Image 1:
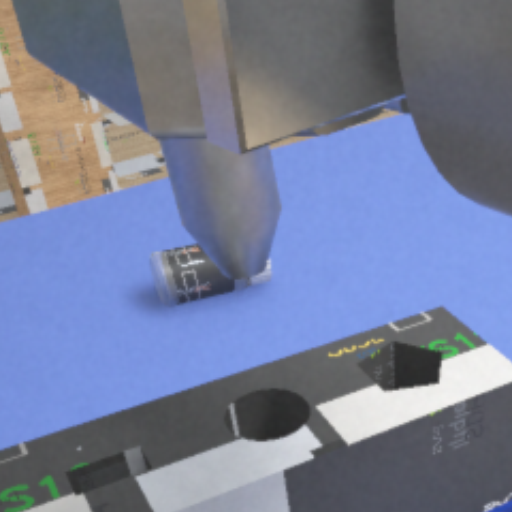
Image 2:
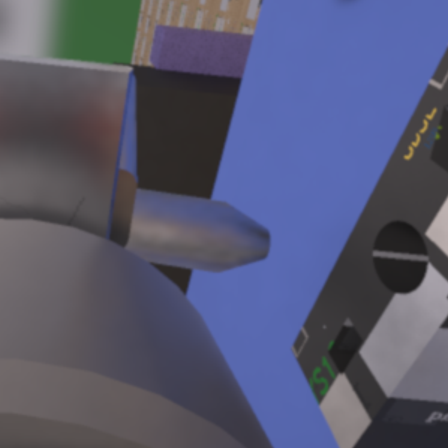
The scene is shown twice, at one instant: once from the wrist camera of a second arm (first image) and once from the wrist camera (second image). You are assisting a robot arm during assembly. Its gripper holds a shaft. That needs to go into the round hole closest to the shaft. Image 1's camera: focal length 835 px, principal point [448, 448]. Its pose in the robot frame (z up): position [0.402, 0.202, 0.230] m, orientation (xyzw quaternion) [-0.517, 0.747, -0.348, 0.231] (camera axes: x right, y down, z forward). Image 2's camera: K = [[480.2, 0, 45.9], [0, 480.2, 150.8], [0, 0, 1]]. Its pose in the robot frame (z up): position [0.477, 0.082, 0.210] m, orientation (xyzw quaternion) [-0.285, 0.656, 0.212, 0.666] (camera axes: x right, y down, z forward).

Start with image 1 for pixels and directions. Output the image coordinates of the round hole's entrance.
[267, 413]
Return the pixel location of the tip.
[245, 270]
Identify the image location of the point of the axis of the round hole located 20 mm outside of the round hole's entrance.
[256, 343]
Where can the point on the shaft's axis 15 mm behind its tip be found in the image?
[228, 200]
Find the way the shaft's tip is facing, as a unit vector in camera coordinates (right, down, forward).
[0.08, 0.82, 0.57]
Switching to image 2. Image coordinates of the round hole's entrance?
[398, 256]
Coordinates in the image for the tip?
[264, 243]
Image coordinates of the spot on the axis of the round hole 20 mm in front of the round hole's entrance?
[328, 250]
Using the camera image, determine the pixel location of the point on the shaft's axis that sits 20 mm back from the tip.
[191, 232]
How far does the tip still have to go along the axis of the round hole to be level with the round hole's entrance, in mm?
38.4 mm
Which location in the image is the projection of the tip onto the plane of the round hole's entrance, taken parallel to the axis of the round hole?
[398, 256]
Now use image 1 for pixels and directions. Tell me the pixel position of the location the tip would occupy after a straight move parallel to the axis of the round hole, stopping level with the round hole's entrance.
[268, 414]
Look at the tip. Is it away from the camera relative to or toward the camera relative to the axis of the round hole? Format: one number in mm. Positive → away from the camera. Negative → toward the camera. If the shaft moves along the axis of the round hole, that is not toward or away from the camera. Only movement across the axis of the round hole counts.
-0.1
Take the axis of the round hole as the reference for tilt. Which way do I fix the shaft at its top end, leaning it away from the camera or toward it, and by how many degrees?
Toward the camera, 6.9°
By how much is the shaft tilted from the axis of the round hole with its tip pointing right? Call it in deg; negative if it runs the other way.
+4.0
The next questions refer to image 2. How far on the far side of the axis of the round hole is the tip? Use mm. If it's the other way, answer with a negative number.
-0.1
